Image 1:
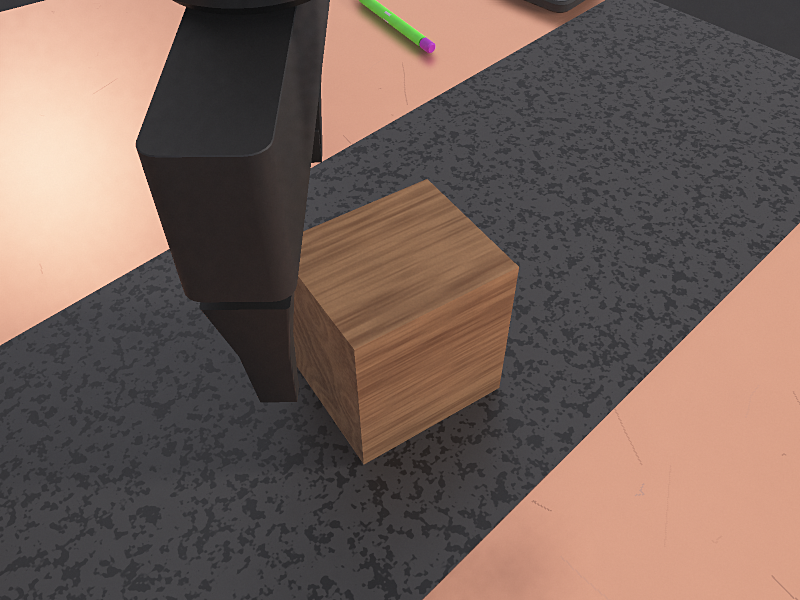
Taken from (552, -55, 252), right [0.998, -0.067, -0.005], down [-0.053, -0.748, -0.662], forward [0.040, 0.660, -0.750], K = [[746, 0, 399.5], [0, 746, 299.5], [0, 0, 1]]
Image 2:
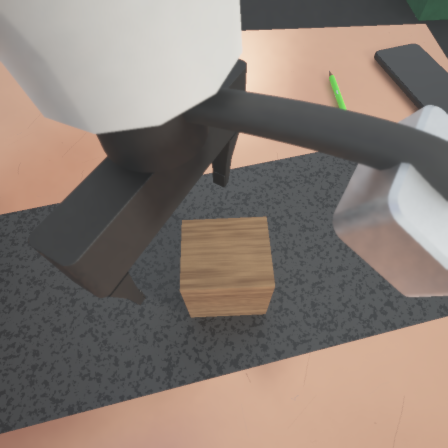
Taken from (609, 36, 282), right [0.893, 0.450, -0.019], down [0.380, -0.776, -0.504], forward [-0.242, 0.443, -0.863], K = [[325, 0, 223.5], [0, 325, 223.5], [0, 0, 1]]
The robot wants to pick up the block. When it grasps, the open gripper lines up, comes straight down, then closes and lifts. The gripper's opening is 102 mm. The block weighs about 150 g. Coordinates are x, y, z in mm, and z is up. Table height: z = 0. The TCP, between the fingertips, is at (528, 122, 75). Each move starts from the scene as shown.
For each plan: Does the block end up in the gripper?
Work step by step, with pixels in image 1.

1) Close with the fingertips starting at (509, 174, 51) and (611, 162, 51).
Open fingertips: (258, 210) and (512, 217)
Their height above the table: 51 mm
Way in: clear.
The fingers overlap it by 20 mm from their tips.
They only catch its edge, so the first finger pushes it aside.
Answer: No.

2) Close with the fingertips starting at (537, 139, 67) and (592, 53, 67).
Open fingertips: (323, 240) and (518, 439)
Their height above the table: 67 mm
Way in: a finger hits the block at (308, 235).
Answer: No.

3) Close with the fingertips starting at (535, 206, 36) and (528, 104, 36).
Open fingertips: (324, 185) and (307, 370)
Their height above the table: 36 mm
Way in: clear.
The fingers overlap it by 35 mm from their tips.
They meet a corner or a slope.
That's too steep for friction to hold.
Answer: No.

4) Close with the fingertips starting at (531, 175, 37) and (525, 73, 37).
Open fingertips: (316, 231) and (295, 445)
Their height above the table: 37 mm
Way in: clear.
The fingers overlap it by 34 mm from their tips.
They meet a corner or a slope.
That's too steep for friction to hold.
Answer: No.

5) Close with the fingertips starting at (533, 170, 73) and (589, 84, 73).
Open fingertips: (312, 171) and (492, 340)
Their height above the table: 73 mm
Way in: clear.
Between the pads: nothing. They close 2 mm short of it.
Answer: No.
